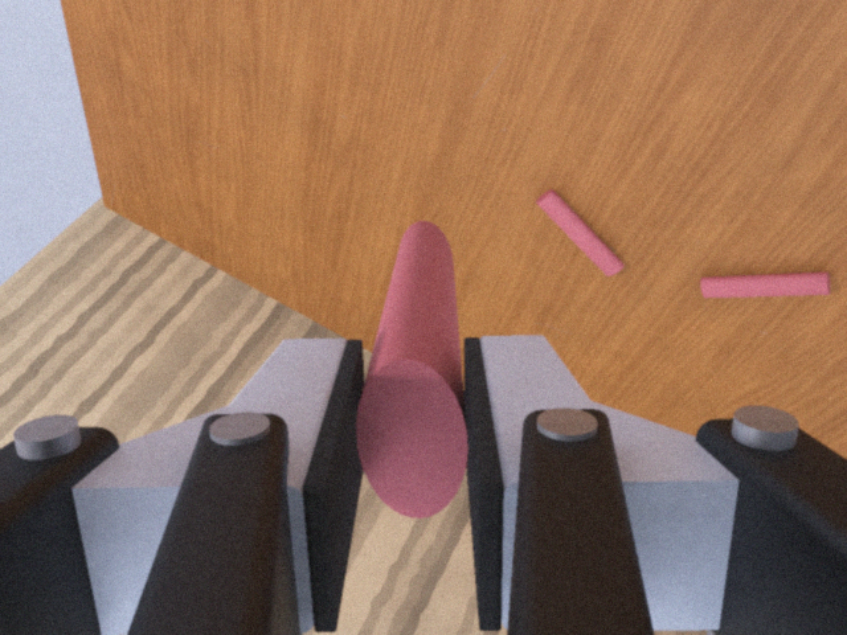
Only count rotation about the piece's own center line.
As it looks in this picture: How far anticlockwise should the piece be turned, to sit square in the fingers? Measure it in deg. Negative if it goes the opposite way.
-5.0
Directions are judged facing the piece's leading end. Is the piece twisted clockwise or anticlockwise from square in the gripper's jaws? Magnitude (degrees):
5.0° clockwise
